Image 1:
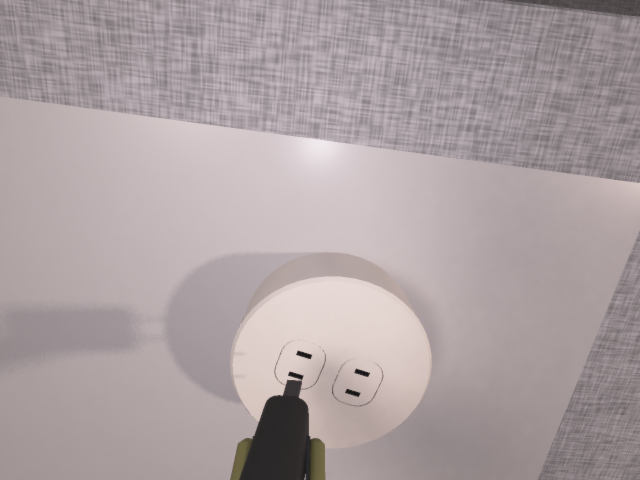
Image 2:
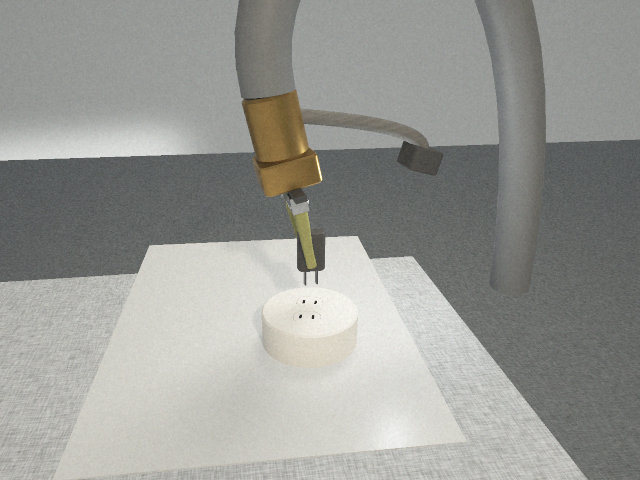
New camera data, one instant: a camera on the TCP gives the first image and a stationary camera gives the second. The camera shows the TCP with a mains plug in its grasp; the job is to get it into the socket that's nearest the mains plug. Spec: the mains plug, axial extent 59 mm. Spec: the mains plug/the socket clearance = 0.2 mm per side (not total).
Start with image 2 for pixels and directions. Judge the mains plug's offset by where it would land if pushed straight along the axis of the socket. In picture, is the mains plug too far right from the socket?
Yes
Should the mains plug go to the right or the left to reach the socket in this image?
The left
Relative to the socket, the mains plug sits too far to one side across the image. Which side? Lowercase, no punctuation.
right
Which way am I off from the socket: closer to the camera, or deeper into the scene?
Deeper into the scene.
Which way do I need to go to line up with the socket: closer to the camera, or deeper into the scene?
Closer to the camera.
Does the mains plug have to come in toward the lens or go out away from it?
in
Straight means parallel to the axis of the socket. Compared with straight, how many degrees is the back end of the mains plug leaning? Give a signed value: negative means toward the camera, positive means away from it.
+5.6°
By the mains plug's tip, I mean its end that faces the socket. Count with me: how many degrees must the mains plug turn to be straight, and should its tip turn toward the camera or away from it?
5.6 degrees, away from the camera.
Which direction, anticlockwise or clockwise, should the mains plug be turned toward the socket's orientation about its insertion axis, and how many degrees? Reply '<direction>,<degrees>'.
clockwise,19.9
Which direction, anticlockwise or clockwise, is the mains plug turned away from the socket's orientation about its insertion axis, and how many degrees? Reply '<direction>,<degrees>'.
anticlockwise,19.9
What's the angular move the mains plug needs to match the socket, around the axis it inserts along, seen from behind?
19.9 degrees clockwise
